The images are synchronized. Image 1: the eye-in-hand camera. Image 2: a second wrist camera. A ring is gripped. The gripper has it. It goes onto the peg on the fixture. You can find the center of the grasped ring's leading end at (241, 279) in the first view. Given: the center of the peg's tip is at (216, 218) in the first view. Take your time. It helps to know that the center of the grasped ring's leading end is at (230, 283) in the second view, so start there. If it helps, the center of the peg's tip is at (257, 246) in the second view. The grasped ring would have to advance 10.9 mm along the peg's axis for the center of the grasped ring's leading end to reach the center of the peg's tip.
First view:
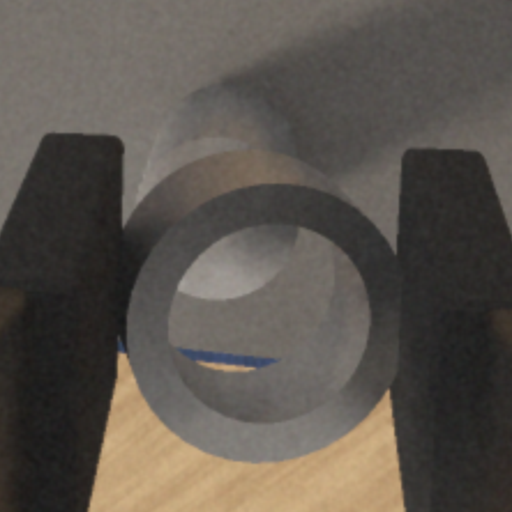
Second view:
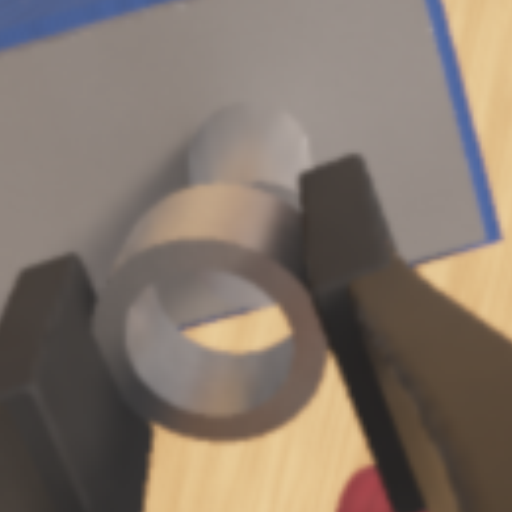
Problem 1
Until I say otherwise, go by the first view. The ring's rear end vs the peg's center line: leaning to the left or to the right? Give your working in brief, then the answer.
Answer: Leading end at (241, 279)
10 mm back along its center line: (266, 319)
If it were straight, that would be at (239, 317)
The difference has a component of 27.6 px to the right
At about 13.71 px/mm, that's 27.6 / 13.71 = 2.0 mm
Its rear end leans asin(2.0 / 10) = 12° that way, so its leading end points to the left
Answer: Right

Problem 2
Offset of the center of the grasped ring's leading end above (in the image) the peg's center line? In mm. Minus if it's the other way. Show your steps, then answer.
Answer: Leading end at (241, 279), peg at (216, 218)
Gap along the axis ≈ 10.9 mm
Pushed straight on, it lands at (244, 242)
Its miss has a component of 24.1 px toward the bottom of the picture
Scale that way ≈ 11.61 px/mm
Offset = 24.1 / 11.61 = 2.1 mm
Answer: -2.1

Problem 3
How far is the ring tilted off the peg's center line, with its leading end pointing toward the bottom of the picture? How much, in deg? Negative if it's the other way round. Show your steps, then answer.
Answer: Leading end at (241, 279)
10 mm back along its center line: (266, 319)
If it were straight, that would be at (239, 317)
The difference has a component of 2.3 px toward the bottom of the picture
At about 13.34 px/mm, that's 2.3 / 13.34 = 0.2 mm
Its rear end leans asin(0.2 / 10) = 1° that way, so its leading end points toward the top of the picture
Answer: -1

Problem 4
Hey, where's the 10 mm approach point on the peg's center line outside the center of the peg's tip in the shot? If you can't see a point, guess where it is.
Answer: (212, 250)

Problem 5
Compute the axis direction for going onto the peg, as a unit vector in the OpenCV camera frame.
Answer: [0.01, -0.09, 1.00]

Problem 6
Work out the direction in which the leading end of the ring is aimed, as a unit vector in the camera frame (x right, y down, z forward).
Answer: [-0.20, -0.10, 0.98]

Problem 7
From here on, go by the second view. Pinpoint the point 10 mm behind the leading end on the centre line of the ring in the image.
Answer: (211, 337)

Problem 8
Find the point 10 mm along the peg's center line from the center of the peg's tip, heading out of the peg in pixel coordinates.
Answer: (261, 288)

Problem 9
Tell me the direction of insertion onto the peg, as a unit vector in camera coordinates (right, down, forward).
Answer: [-0.02, -0.27, 0.96]

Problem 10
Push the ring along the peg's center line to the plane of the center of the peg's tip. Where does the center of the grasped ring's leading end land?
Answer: (228, 237)

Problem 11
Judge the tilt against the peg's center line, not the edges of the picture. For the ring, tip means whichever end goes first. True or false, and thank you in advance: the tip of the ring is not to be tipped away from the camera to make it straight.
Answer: False

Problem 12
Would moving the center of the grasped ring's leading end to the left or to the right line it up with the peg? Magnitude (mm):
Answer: Right, 2.9 mm

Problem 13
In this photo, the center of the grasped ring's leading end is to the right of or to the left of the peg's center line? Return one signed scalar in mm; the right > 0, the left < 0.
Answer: -2.9
